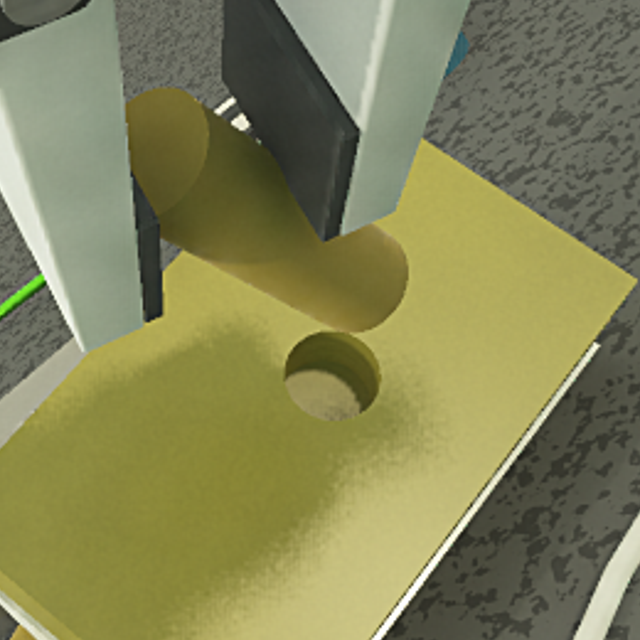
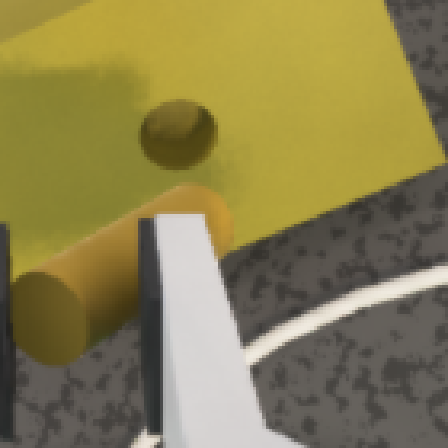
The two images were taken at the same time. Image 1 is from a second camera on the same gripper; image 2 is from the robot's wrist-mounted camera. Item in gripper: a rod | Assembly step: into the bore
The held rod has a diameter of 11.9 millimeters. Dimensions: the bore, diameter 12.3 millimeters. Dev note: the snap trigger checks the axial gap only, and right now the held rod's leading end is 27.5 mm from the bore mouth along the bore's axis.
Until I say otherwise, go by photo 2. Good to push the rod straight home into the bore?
Not yet. Swing the rod's back end 30° right and 17° farther from the camera, pivoting on its tip. Then push it straight in.
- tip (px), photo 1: x=358, y=280
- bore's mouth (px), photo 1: x=332, y=375
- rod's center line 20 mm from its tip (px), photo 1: x=262, y=221
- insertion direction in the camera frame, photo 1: [0.00, 0.41, 0.91]
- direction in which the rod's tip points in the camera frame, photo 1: [0.55, 0.25, 0.79]
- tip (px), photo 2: x=195, y=224
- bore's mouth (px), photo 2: x=178, y=135
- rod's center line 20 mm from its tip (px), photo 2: x=123, y=270
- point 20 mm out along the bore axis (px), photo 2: x=190, y=197
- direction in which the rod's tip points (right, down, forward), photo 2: [0.55, -0.29, 0.79]
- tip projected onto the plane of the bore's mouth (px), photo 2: x=179, y=136
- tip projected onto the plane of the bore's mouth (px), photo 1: x=333, y=375

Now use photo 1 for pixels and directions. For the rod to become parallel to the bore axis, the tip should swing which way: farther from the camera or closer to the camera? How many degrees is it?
16° closer
